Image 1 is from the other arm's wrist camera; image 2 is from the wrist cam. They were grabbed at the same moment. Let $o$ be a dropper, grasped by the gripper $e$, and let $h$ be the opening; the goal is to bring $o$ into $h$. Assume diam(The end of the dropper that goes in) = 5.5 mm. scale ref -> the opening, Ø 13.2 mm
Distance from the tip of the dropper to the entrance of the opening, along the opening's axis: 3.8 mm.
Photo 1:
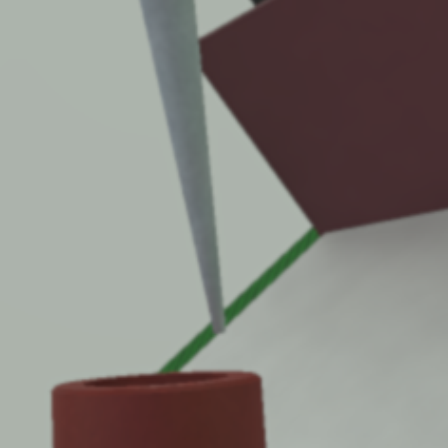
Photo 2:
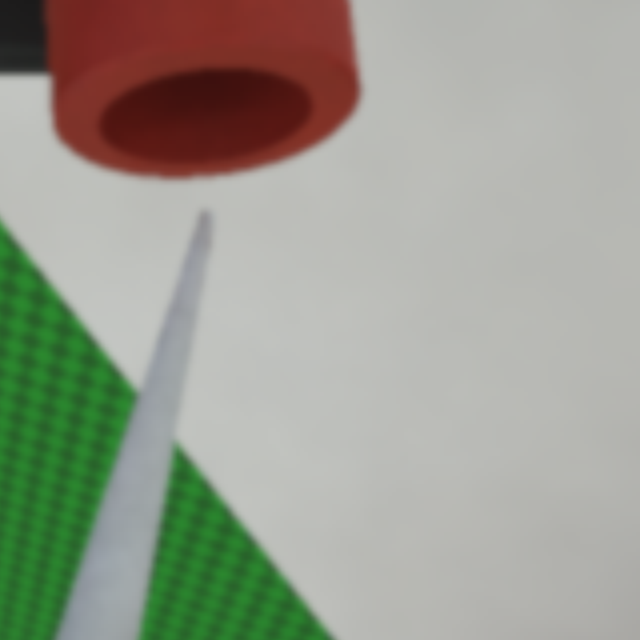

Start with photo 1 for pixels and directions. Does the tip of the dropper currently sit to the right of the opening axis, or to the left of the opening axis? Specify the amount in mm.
6.0 mm right
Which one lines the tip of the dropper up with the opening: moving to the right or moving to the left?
left
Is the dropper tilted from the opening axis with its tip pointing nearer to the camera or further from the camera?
further
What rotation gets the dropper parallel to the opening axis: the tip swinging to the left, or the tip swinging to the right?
left
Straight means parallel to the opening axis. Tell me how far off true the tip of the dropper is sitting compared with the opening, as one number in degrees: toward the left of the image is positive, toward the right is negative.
-6°
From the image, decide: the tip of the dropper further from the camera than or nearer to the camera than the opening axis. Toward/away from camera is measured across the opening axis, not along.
nearer
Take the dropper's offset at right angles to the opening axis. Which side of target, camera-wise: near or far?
Near.
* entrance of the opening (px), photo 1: (156, 379)
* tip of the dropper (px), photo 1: (219, 331)
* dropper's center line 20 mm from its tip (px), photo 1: (185, 112)
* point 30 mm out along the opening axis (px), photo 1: (138, 50)
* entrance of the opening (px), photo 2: (204, 119)
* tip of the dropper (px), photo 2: (208, 213)
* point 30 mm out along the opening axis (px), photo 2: (246, 613)
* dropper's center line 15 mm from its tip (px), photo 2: (152, 428)
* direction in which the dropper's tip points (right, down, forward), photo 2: [0.28, -0.91, 0.29]
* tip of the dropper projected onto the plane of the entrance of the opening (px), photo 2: (204, 160)
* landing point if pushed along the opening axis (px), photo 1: (222, 376)
